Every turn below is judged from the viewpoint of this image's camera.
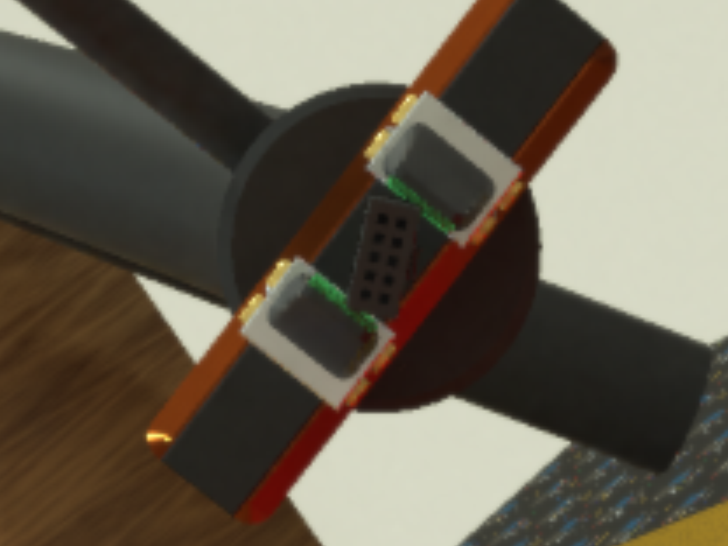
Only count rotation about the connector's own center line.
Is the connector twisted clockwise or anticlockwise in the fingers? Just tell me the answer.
anticlockwise
